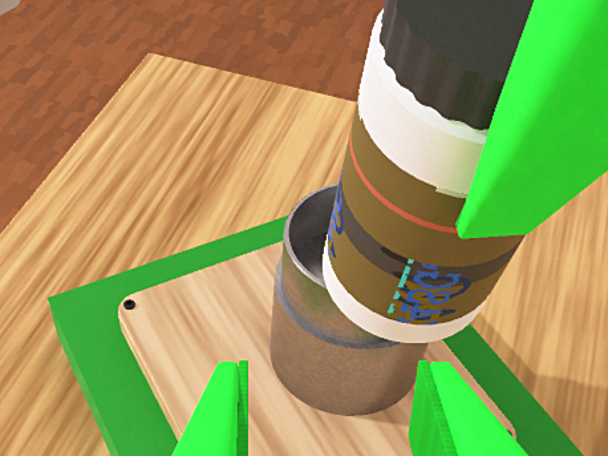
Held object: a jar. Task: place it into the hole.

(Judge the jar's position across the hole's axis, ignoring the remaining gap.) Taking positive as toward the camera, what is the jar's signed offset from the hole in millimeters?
+19 mm
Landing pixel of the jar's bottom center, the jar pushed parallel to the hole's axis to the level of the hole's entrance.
[399, 288]
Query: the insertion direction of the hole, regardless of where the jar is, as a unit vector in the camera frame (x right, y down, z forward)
[-0.02, 0.63, 0.78]
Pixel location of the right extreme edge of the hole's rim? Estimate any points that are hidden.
[445, 251]
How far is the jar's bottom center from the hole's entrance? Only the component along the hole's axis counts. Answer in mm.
7 mm
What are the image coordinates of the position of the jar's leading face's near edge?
[389, 337]
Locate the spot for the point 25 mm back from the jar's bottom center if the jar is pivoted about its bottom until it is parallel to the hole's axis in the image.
[419, 208]
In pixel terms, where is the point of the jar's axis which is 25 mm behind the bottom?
[423, 222]
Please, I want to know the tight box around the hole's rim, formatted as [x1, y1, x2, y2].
[289, 183, 445, 294]
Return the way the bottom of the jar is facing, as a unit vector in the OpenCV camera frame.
[-0.04, 0.48, 0.88]
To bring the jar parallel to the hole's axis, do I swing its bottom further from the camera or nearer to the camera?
Nearer
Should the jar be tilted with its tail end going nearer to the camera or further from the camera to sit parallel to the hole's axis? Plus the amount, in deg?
Further, 10°
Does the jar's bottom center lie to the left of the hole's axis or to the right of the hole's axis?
Right
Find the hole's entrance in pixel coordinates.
[366, 235]
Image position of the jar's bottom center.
[403, 272]
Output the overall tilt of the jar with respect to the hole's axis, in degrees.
11°
